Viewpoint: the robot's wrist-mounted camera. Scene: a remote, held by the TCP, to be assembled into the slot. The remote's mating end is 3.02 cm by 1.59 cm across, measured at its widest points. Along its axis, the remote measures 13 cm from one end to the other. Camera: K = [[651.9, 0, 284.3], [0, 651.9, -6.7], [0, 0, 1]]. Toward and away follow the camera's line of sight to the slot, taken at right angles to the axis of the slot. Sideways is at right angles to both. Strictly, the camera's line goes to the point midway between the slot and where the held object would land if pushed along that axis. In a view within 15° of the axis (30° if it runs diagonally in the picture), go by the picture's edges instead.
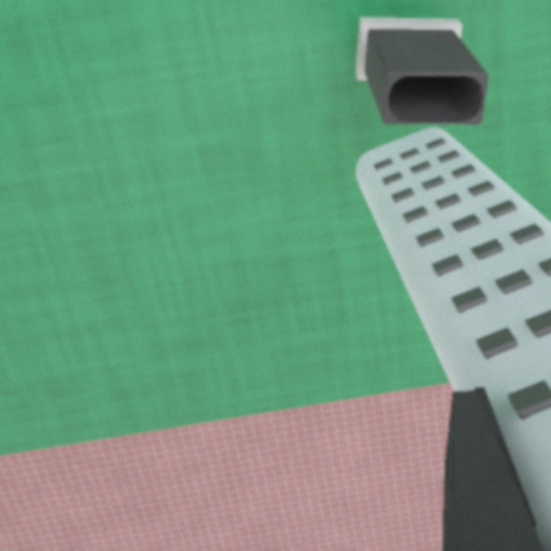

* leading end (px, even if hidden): (406, 163)
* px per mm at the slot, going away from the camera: 2.7
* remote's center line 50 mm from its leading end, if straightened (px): (456, 290)
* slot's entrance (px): (435, 99)

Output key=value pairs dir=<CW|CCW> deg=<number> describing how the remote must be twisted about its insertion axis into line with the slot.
dir=CW deg=22

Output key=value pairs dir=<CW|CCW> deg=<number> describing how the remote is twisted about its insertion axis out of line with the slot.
dir=CCW deg=22

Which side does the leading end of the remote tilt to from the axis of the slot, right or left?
left
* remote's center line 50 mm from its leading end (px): (457, 231)
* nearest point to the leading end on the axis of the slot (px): (457, 138)

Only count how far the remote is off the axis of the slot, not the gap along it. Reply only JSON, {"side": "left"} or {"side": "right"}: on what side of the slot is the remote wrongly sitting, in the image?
{"side": "left"}

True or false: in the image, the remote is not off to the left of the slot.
False

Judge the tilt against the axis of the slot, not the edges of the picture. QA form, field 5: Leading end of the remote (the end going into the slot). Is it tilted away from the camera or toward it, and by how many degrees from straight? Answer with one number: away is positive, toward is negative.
15°
